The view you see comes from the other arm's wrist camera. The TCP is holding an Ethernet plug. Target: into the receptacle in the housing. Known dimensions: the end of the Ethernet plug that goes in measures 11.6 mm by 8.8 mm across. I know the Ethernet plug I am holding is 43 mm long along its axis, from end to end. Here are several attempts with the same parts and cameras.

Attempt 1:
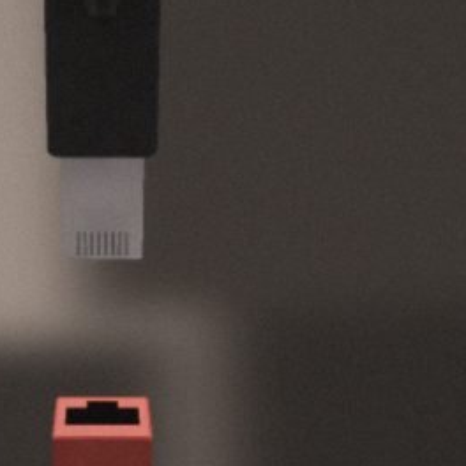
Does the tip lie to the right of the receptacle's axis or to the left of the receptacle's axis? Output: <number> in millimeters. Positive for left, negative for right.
0
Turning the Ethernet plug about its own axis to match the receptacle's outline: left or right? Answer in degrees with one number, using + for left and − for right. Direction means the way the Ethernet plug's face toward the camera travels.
0
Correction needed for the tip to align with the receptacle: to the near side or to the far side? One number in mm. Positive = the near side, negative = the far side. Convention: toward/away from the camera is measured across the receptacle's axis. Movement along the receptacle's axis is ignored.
0
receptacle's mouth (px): [102, 415]

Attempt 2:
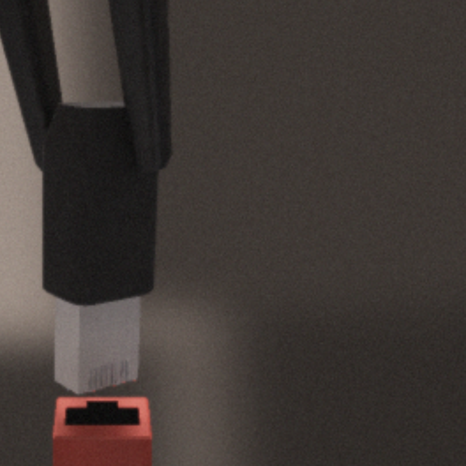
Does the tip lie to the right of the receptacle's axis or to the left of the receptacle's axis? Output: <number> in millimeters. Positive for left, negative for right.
1
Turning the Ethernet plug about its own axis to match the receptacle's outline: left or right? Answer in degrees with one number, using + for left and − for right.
36
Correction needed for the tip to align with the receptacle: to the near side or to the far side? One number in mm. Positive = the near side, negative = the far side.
3
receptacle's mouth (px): [102, 415]

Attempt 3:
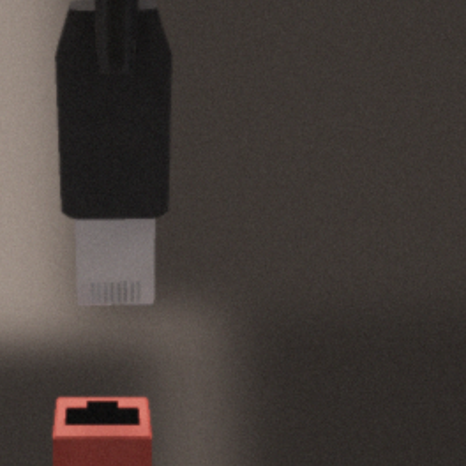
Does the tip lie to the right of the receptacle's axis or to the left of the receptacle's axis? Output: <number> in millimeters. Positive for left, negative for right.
-2
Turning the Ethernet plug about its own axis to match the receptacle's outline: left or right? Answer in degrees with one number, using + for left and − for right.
0
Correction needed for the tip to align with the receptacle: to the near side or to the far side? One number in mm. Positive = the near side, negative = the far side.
3
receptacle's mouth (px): [102, 415]

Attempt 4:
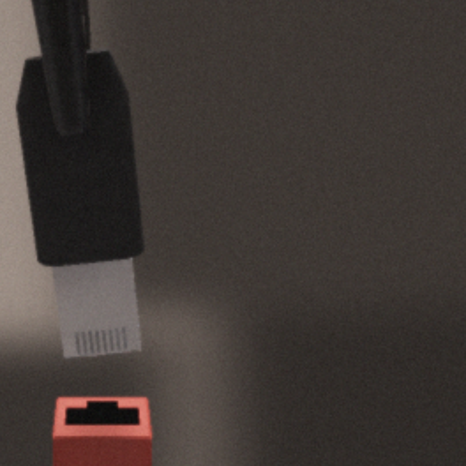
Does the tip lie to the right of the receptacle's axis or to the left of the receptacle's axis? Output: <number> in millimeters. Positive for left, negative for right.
0
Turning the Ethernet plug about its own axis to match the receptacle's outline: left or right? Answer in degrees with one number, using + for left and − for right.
0
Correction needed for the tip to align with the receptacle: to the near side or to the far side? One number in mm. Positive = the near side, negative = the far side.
-1
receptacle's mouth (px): [102, 415]

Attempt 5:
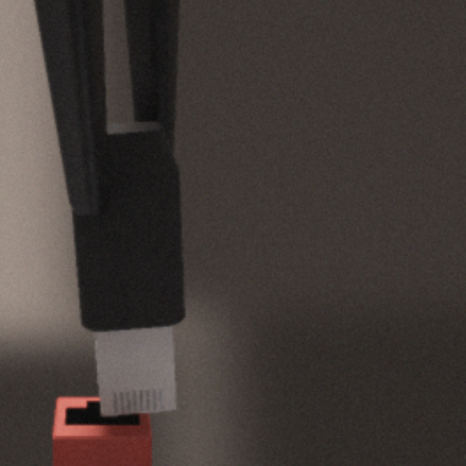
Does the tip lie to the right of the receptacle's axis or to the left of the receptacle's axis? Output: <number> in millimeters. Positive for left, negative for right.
-5
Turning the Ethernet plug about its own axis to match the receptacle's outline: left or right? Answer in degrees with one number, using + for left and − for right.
3
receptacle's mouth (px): [102, 415]

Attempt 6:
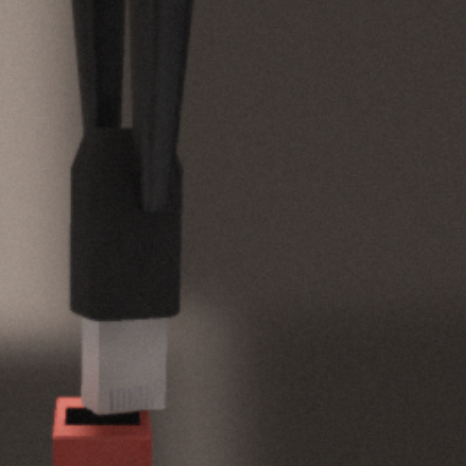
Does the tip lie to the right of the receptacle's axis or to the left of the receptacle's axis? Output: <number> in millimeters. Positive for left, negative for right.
-3
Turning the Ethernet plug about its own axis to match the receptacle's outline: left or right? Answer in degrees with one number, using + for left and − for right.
24
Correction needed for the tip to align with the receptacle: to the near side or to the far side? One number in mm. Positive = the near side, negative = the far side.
1
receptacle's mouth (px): [102, 415]

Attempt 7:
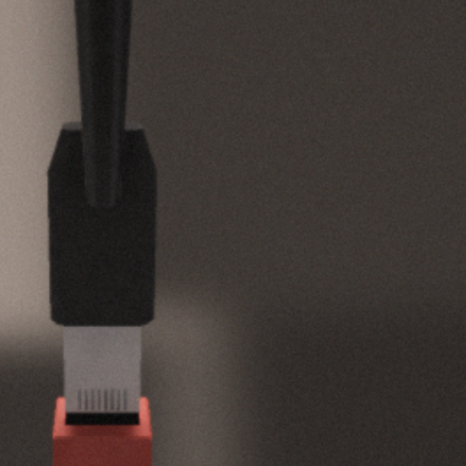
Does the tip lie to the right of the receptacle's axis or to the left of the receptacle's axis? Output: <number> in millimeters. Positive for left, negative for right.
0
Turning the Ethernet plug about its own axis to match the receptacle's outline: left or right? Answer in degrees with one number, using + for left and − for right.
0
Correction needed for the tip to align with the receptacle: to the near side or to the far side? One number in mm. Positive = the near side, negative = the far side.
0
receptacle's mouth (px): [102, 415]

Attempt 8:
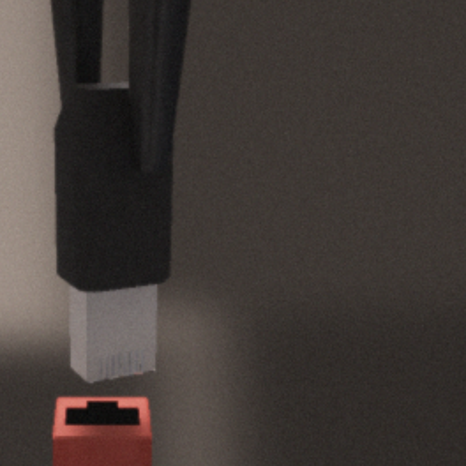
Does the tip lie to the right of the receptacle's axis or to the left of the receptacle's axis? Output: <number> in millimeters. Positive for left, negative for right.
-2
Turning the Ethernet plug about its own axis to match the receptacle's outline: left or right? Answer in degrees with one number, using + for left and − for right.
24
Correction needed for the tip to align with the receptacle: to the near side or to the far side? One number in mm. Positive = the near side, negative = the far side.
1
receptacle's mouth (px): [102, 415]
